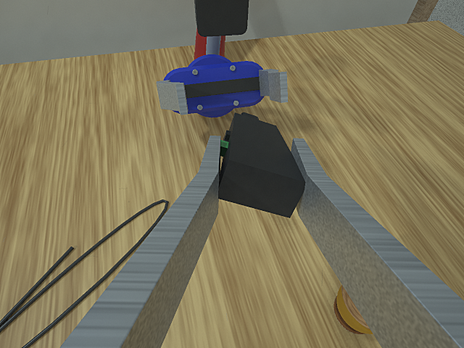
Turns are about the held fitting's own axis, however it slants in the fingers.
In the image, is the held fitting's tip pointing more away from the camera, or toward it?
Away

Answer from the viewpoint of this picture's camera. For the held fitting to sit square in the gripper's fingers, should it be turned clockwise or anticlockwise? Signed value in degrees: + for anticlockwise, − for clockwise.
16

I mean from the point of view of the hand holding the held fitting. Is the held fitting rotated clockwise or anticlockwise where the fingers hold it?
Clockwise
